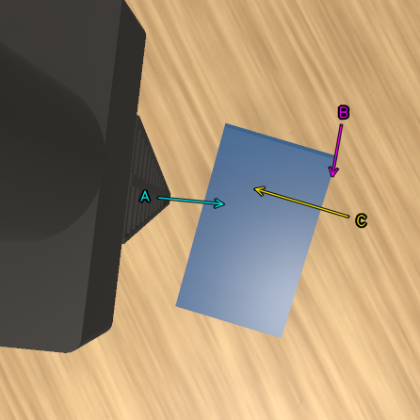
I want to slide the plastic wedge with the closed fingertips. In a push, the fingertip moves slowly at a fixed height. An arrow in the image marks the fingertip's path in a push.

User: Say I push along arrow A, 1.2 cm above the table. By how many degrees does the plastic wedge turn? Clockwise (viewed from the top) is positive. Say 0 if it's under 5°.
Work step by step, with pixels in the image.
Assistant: The push goes from (158, 197) to (222, 204).
In the image, it goes mostly right.
The center of mass is at (261, 210).
The push's line passes through the center of mass.
Pushing right, through the center of mass, slides it with almost no turn.
Answer: 0
